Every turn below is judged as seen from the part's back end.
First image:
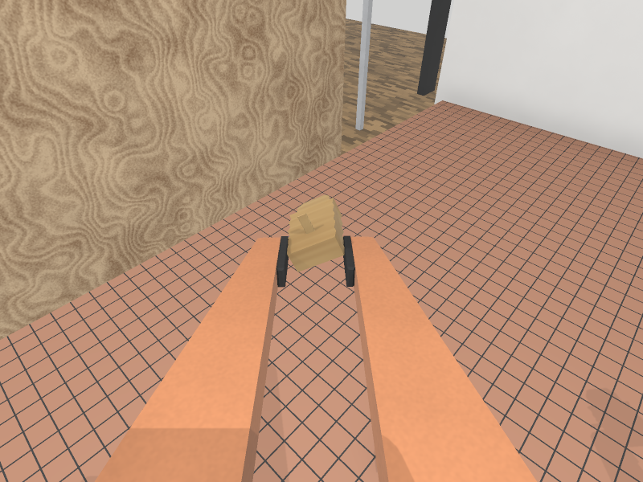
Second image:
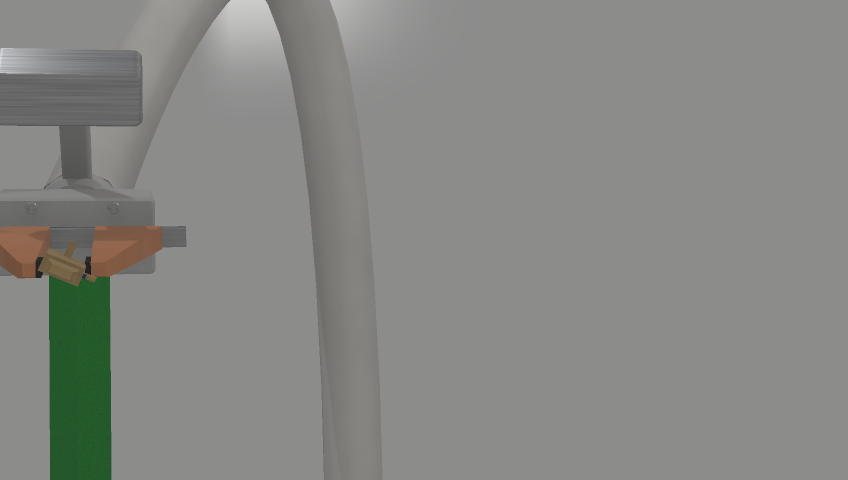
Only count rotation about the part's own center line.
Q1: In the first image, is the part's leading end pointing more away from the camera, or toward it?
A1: away
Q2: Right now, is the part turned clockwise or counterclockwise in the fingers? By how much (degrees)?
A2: counterclockwise, 24°
